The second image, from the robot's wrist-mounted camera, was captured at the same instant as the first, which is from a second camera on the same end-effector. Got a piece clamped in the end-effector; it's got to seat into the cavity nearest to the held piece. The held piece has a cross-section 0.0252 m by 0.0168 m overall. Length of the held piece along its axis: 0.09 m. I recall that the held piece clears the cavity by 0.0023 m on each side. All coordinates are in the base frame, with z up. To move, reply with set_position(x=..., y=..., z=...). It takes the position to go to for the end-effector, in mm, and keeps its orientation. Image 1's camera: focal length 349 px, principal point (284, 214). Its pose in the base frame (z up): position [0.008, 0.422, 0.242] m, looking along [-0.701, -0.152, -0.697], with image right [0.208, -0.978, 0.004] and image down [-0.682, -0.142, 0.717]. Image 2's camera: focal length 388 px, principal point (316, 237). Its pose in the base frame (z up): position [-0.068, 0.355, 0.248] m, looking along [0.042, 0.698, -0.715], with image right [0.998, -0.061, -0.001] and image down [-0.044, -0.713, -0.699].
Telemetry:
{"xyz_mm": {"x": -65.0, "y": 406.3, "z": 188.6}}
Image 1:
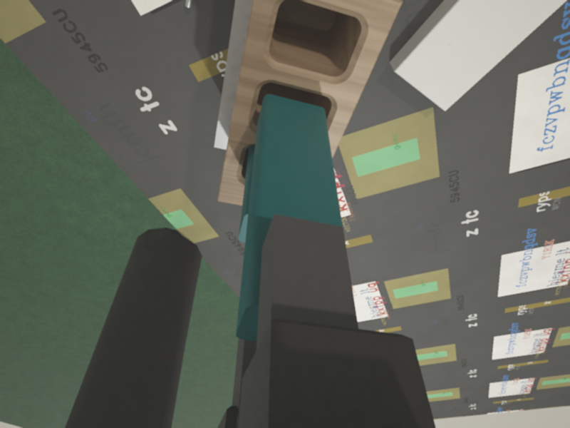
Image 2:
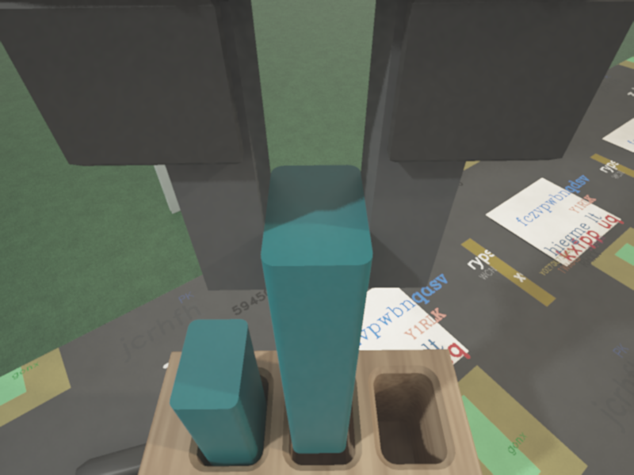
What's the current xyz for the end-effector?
{"x": -65.0, "y": 406.3, "z": 188.6}
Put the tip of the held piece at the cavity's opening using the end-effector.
set_position(x=-64.1, y=405.9, z=187.4)
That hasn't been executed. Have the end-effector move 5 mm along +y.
set_position(x=-65.0, y=411.3, z=188.6)
